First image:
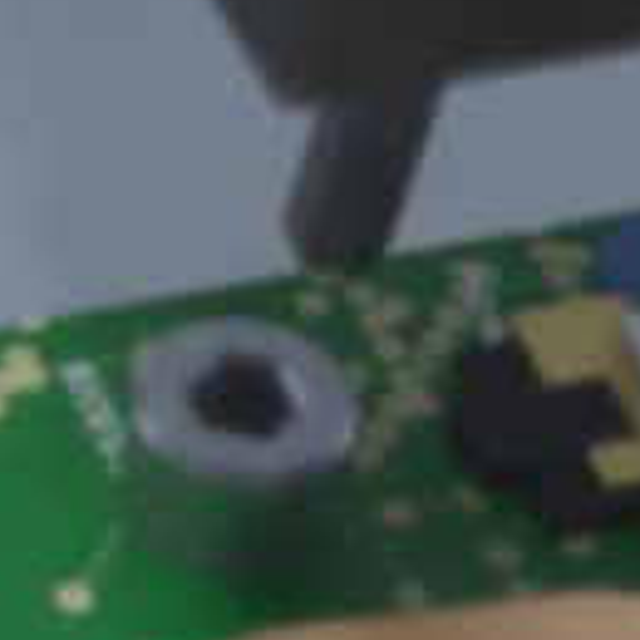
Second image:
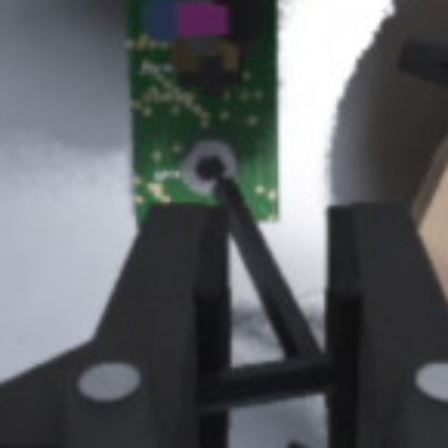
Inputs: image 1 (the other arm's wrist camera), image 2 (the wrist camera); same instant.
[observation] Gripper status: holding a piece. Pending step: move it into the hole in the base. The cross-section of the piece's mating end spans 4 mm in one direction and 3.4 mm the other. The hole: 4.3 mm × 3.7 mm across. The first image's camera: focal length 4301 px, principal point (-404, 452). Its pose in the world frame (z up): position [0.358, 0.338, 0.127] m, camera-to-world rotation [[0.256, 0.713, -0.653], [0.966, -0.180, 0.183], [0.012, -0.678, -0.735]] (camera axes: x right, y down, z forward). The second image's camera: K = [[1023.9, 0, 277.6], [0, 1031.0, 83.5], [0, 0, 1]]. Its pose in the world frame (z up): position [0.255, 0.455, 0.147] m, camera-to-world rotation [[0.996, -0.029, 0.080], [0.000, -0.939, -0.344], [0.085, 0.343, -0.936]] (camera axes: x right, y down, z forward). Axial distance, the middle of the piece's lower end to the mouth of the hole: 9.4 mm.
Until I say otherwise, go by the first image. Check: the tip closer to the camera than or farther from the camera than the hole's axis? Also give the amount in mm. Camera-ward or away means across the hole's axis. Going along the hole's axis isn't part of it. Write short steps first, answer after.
The first image: tip at (333, 241), hole at (244, 393)
The second image: tip at (224, 187), hole at (210, 169)
Let g be the gap along the axis, d the offset away from the first image's camera, and s the offset to the right in the first image
s ≈ 2.2 mm
In the first image it looks 5.9 mm out along the axis: 0.7 g + 0.72 d - 0.01 s = 5.9
In the second image it looks 2.6 mm out along the axis: 0.42 g - 0.45 d - 0.79 s = 2.6
Solving: g = 9.4 mm, d = -0.9 mm
So: closer, 0.9 mm
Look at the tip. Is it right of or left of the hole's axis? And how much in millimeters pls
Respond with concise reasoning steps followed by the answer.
Tip at (333, 241), hole at (244, 393)
Gap along the axis ≈ 9.4 mm
Pushed straight in, it lands at (298, 420)
Its miss has a component of 58.4 px right
Scale that way ≈ 26.92 px/mm
Offset = 58.4 / 26.92 = 2.2 mm
So: right, 2.2 mm
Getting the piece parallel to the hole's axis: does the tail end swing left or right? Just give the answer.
left
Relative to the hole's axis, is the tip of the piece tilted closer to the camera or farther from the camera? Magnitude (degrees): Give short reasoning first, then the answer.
Tip at (333, 241)
10 mm back along its center line: (391, 67)
If it were straight, that would be at (374, 32)
The difference has a component of 28.7 px closer to the camera
At about 19.39 px/mm, that's 28.7 / 19.39 = 1.5 mm
Its tail end leans asin(1.5 / 10) = 9° that way, so its tip points farther from the camera
So: farther, 9°
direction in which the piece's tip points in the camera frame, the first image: [-0.05, 0.55, 0.83]
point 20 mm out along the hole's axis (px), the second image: (213, 235)
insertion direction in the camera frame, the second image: [-0.08, -0.34, 0.94]
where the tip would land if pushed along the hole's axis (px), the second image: (222, 159)
